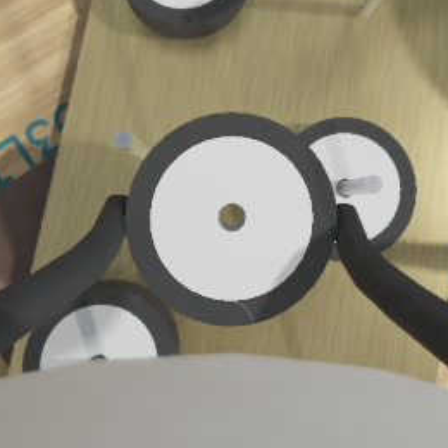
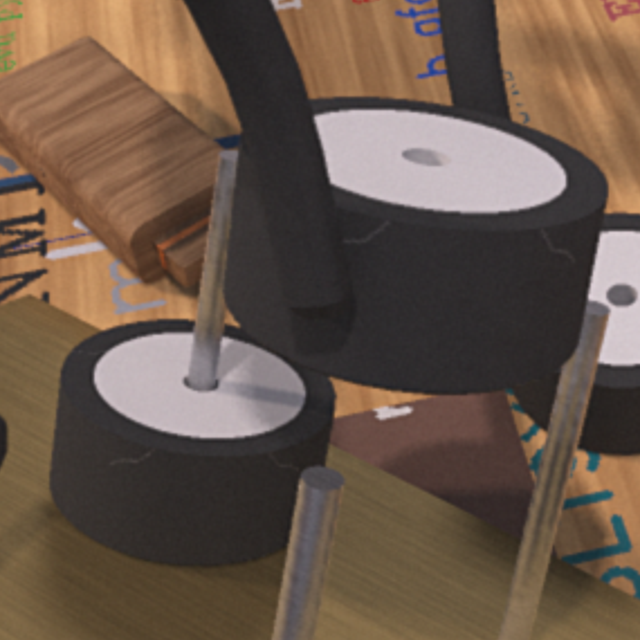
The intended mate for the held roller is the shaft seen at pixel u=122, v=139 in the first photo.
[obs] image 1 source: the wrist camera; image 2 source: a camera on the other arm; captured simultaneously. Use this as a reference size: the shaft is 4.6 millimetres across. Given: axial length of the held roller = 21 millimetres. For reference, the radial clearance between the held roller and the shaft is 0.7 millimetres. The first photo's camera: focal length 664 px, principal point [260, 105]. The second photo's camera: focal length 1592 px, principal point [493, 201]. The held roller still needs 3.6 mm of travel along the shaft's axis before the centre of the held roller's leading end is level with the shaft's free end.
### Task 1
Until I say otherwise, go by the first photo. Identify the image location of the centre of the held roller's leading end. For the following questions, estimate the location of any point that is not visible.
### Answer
[231, 212]
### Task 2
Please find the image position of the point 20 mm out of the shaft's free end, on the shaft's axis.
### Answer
[107, 130]
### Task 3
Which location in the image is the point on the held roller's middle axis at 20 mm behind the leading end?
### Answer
[231, 217]
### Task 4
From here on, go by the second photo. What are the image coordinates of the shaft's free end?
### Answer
[594, 307]
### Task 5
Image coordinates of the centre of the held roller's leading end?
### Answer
[402, 311]
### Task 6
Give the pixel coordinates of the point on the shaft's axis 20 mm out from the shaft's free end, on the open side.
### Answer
[626, 175]
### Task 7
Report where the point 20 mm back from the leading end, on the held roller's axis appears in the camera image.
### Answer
[425, 163]
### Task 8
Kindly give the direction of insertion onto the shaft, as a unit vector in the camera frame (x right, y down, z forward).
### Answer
[-0.19, 0.91, 0.36]
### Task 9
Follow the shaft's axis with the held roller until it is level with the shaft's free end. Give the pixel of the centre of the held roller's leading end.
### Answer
[397, 336]
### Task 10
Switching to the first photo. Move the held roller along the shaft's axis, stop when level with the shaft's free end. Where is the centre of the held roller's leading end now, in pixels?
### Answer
[231, 212]
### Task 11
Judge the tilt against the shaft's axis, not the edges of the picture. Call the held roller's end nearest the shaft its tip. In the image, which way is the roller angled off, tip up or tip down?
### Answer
Tip up
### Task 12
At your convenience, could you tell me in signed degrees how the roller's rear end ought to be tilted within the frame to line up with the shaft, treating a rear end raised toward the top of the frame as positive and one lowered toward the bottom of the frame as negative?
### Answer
+2°
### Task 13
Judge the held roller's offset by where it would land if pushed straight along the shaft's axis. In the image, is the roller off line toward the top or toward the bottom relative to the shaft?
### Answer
Toward the bottom
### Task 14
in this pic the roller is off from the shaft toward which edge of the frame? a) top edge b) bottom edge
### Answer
b
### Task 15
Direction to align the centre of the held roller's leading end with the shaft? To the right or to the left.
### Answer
left
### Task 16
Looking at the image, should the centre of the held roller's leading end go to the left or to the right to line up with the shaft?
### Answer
left
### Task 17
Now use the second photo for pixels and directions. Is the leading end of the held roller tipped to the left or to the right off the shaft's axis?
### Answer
right
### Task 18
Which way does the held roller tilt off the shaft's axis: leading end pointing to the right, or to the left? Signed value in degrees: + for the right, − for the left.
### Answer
2
